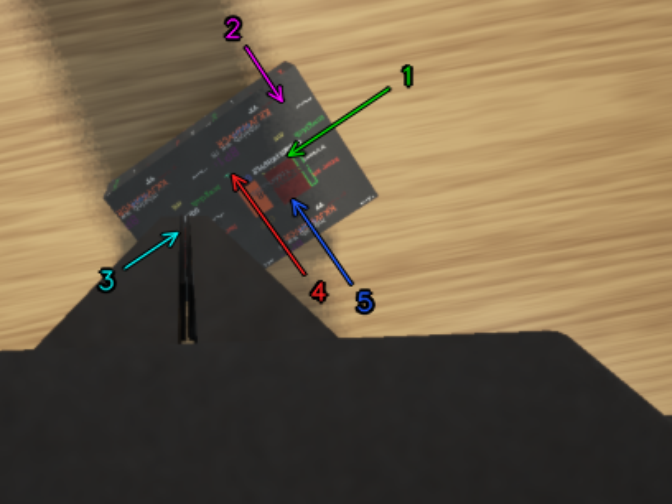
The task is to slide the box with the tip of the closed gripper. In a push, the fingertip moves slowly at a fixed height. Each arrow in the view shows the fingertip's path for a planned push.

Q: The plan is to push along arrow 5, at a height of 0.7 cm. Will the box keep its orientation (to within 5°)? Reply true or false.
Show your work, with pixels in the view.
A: The push goes from [351, 283] to [293, 200].
In the view, it goes mostly up.
The center of mass is at [239, 189].
The push's line passes right of the center of mass.
Pushing up, right of the center of mass, turns it counterclockwise.
Answer: false
